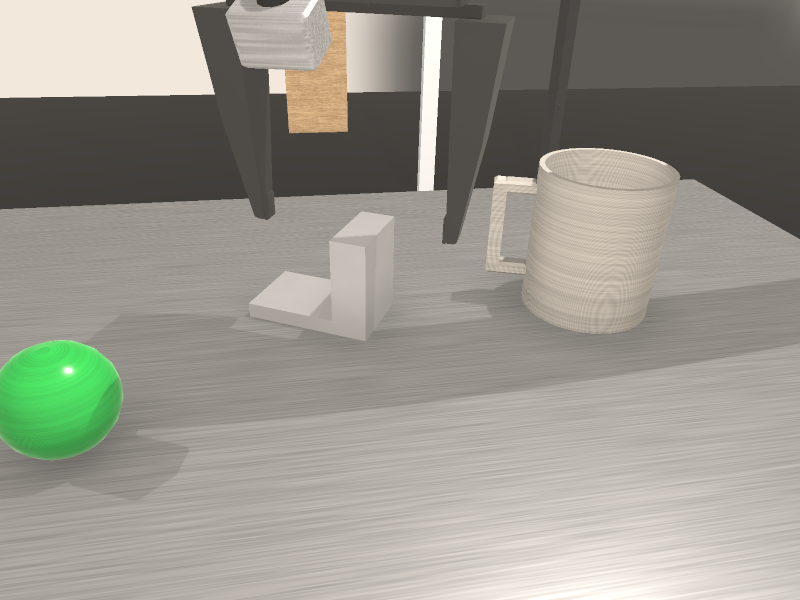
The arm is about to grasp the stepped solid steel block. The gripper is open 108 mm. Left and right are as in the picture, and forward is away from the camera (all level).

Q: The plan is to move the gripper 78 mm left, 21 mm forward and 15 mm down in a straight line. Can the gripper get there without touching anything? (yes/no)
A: no
